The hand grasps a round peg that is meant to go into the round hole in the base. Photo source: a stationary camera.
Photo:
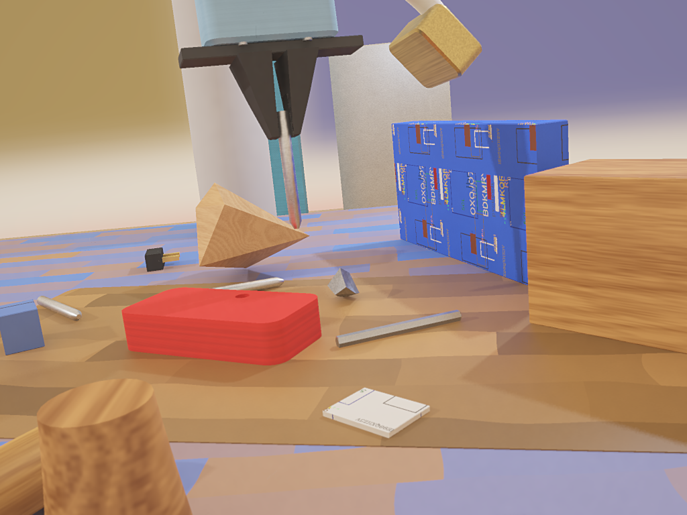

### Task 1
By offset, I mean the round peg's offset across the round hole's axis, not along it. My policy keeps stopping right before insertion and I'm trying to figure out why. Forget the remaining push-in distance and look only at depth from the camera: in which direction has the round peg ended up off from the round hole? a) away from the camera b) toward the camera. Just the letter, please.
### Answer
a

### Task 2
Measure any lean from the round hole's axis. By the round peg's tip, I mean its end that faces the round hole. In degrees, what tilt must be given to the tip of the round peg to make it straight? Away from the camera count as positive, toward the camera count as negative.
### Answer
+5°

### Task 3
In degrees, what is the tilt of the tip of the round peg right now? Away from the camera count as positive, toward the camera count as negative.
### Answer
-5°

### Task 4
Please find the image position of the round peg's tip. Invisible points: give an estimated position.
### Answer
[296, 228]

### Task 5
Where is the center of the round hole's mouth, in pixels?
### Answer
[242, 295]

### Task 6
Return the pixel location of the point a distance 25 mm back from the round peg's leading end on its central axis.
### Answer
[290, 182]

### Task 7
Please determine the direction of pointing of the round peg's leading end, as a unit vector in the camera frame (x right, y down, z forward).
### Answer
[0.12, 0.98, 0.15]

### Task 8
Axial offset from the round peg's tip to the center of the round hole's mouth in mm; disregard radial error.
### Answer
28 mm

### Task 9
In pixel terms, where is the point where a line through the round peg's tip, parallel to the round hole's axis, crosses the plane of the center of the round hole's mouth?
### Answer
[302, 277]

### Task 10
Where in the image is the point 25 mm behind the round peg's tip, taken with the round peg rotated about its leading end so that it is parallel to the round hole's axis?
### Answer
[291, 183]
